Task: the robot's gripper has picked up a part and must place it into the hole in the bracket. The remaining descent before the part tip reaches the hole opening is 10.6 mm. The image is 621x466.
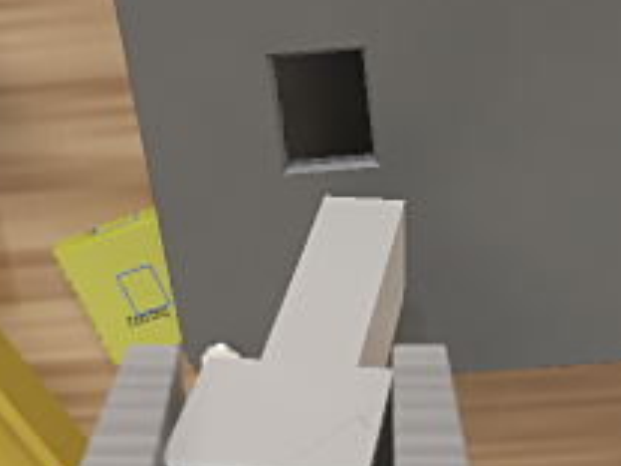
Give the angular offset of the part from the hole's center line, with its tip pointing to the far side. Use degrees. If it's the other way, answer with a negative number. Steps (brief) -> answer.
If it were straight, the part would be seen about 25° from end-on
It's seen about 28° from end-on
Its back end leans 28 - 25 = 3° to the far side, so its tip points to the near side
Answer: -3

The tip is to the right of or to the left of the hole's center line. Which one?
Right

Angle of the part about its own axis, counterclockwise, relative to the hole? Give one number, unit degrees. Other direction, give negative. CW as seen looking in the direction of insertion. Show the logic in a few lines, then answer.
Across its tip, its midline runs from [333, 242] to [398, 246]
Matched to the hole, that would run from [333, 245] to [398, 242]
So it's rolled about 6° clockwise
Answer: -6

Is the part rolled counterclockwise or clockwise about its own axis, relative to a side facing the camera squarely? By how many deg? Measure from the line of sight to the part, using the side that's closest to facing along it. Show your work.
Across its tip, its midline runs from [333, 242] to [398, 246]
Square to the camera, that would run from [334, 233] to [397, 254]
So it's rolled about 16° counterclockwise
Answer: 16° counterclockwise

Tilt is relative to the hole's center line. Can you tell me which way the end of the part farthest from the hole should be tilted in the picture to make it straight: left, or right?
Right

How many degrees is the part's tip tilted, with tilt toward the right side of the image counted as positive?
5°

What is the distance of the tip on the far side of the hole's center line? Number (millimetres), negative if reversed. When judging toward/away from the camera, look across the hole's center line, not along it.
12.6
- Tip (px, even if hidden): [365, 244]
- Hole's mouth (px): [324, 111]
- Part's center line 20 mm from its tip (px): [341, 320]
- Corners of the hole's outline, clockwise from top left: [271, 59], [361, 51], [374, 161], [287, 169]
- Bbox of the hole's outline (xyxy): [271, 51, 374, 169]
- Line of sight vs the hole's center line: 21°
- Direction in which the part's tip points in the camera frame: [0.14, -0.55, 0.82]
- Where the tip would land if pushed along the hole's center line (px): [369, 210]
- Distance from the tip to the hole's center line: 14.9 mm
